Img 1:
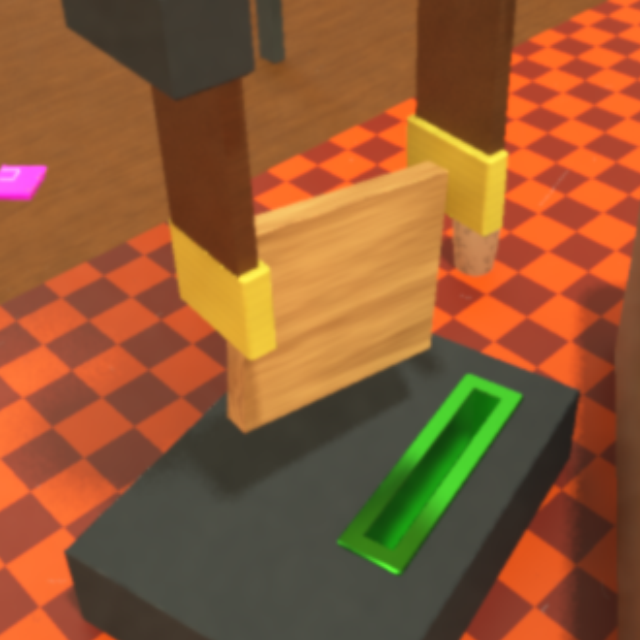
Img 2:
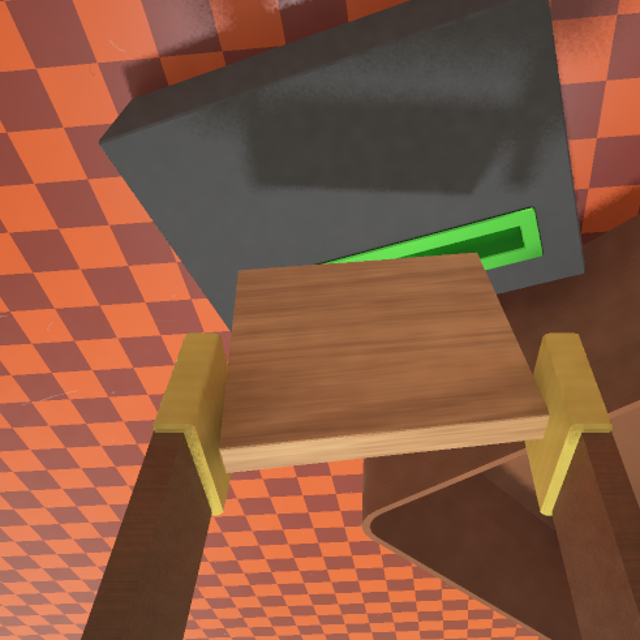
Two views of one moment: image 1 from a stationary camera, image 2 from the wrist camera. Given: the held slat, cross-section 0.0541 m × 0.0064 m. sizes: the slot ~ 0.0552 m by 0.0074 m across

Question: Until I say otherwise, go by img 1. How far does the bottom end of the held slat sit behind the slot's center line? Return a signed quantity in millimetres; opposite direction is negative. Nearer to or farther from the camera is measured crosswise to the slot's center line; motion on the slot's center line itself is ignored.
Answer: 2

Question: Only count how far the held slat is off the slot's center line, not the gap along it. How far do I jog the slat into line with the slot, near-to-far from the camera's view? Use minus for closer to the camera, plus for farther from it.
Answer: -2 mm

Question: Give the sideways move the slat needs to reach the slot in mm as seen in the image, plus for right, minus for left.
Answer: +24 mm

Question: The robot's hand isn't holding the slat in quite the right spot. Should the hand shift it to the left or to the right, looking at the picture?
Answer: It should shift it to the right.

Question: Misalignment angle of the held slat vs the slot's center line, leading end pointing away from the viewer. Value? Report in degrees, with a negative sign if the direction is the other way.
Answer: -6.6

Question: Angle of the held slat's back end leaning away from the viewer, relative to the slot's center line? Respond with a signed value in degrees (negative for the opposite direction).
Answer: 6.6

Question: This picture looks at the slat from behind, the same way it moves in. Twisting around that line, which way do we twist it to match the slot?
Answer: Counterclockwise.

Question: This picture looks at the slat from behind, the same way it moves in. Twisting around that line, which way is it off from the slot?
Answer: Clockwise.

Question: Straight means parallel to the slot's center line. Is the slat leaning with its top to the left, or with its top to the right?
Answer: Top to the right
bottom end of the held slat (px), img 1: (334, 381)
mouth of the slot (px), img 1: (437, 462)
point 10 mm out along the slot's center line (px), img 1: (438, 433)
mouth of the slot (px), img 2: (424, 262)
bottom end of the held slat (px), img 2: (360, 272)
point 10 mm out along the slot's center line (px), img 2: (427, 285)
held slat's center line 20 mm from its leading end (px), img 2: (370, 330)
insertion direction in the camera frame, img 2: [0.00, -0.64, 0.77]
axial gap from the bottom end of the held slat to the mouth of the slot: 25 mm
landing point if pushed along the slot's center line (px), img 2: (362, 211)
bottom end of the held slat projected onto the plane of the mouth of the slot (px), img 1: (337, 456)
